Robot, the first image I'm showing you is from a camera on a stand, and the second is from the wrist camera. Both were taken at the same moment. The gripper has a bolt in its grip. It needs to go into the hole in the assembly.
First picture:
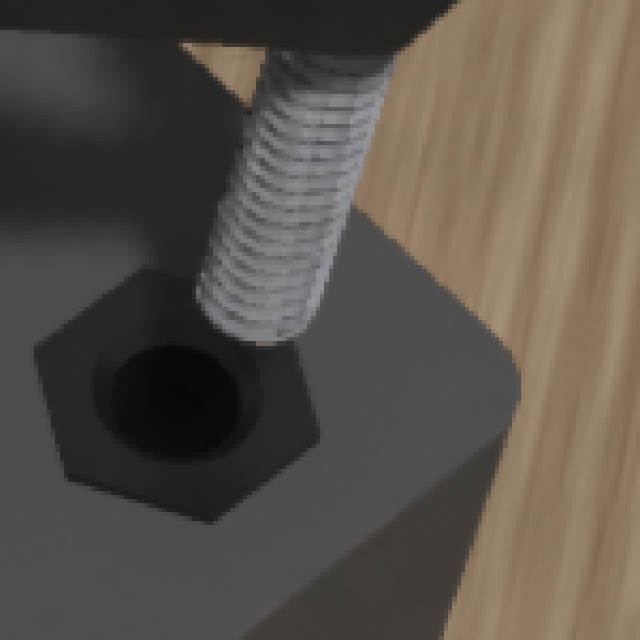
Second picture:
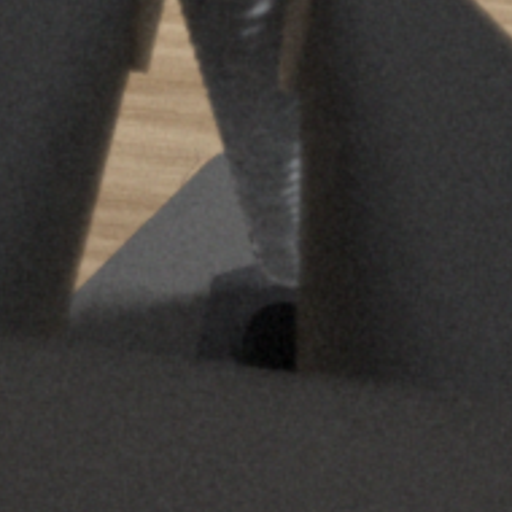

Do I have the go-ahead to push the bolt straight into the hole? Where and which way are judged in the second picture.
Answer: No. Swing the bolt's top 9.5 deg to the right and 2.6 deg toward the viewer, pivoting on its tip. Shift the bolt 6 mm toward the viewer. Then guide it straight in.
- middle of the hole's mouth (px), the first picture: [177, 390]
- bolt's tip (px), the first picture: [255, 300]
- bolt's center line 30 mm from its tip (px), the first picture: [321, 87]
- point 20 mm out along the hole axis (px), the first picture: [200, 282]
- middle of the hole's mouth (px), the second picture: [285, 339]
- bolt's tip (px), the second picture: [296, 249]
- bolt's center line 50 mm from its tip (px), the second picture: [240, 14]
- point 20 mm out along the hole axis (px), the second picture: [291, 287]
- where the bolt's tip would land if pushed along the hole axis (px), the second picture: [290, 303]
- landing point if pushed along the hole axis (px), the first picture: [231, 405]
